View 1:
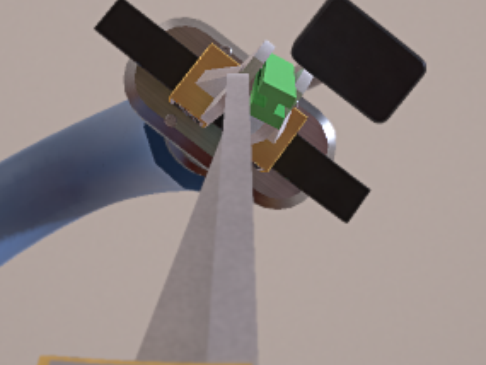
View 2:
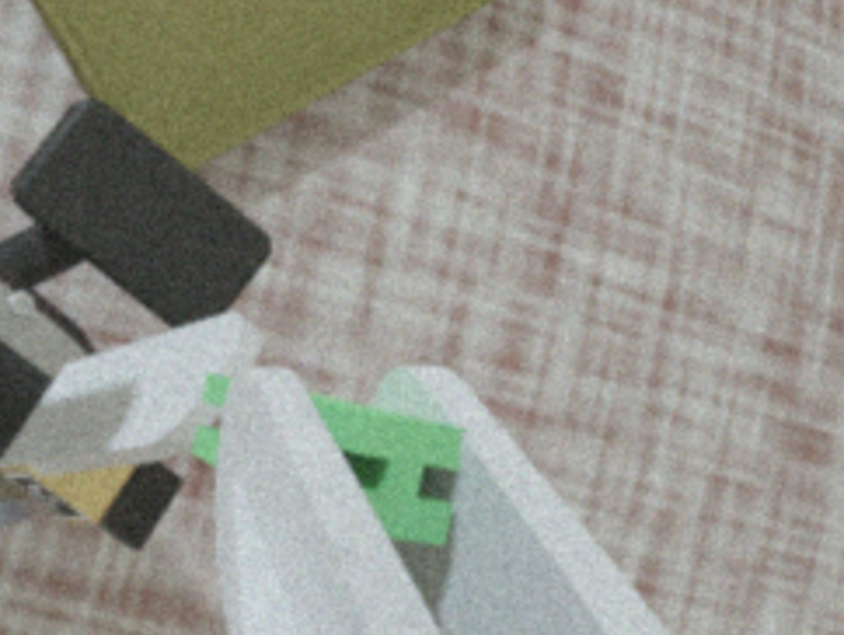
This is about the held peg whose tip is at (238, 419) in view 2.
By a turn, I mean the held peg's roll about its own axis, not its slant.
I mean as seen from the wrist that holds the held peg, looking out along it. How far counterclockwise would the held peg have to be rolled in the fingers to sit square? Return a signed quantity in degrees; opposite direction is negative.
10.4
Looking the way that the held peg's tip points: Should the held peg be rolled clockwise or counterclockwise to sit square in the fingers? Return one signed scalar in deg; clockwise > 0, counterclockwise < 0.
-10.4
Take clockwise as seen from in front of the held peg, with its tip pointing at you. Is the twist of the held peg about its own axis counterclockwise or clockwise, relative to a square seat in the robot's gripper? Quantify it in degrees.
10.4° counterclockwise
